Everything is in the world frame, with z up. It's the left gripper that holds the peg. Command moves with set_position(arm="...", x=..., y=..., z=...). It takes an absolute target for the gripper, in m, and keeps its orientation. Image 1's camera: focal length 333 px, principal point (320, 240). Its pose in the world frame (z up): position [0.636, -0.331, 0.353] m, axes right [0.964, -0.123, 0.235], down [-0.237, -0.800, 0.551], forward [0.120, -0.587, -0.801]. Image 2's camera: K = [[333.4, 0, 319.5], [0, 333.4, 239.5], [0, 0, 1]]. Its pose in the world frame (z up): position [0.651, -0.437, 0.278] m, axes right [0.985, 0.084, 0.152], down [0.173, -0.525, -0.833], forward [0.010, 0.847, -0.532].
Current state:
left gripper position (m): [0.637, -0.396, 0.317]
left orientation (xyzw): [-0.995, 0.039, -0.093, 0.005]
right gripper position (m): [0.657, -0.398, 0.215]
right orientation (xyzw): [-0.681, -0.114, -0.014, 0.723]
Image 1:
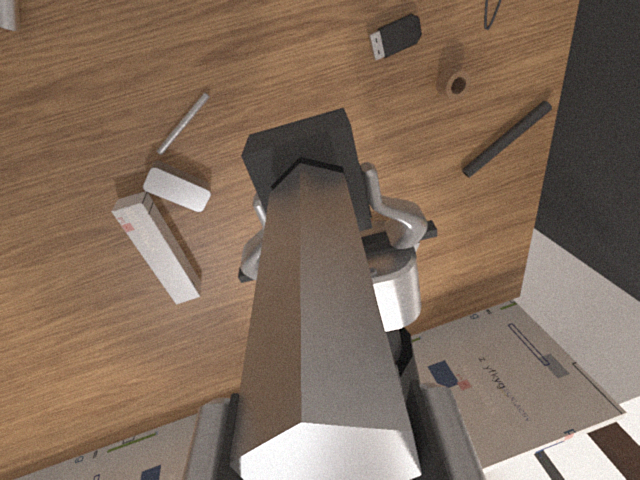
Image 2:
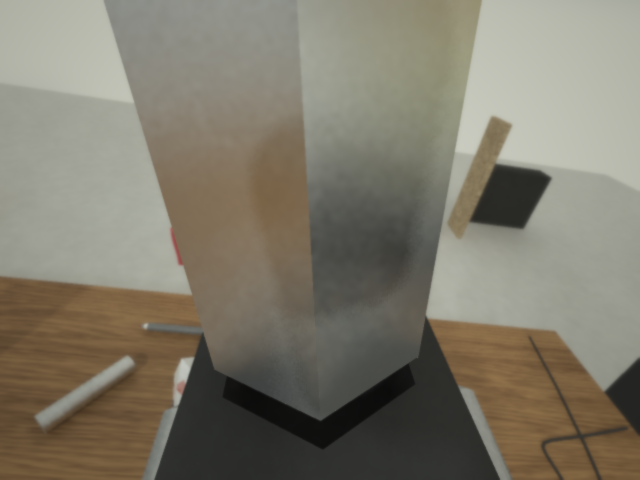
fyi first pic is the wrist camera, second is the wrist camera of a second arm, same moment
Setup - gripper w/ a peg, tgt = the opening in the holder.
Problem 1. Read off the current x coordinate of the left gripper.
0.637
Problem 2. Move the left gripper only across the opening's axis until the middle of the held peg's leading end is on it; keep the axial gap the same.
set_position(arm="left", x=0.637, y=-0.396, z=0.317)
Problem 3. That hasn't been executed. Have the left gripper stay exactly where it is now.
set_position(arm="left", x=0.637, y=-0.396, z=0.317)
